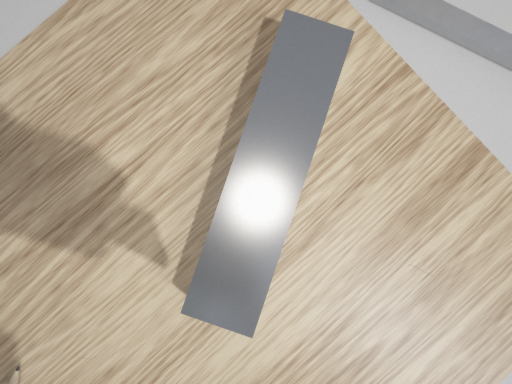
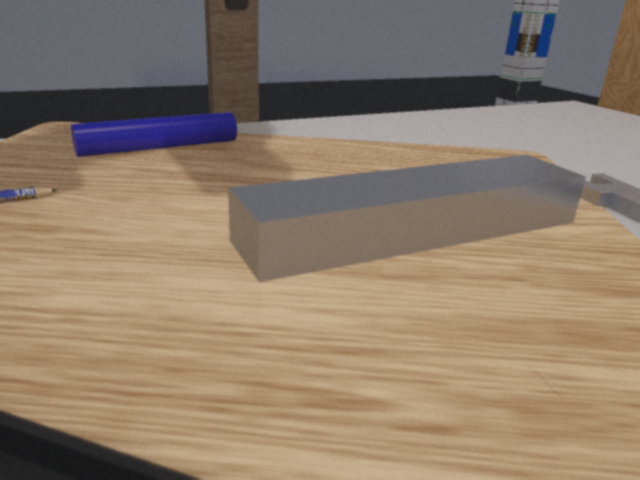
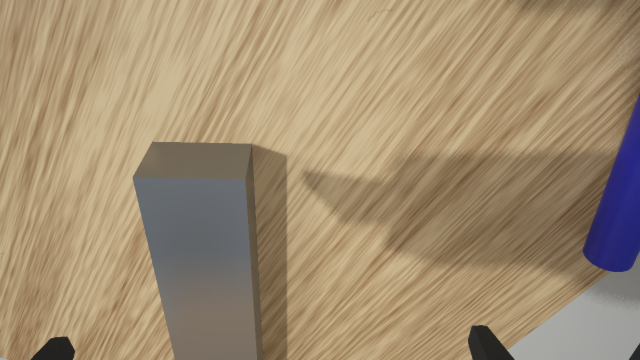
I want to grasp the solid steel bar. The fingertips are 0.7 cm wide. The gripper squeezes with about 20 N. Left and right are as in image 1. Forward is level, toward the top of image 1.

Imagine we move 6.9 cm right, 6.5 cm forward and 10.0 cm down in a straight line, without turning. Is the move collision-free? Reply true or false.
true
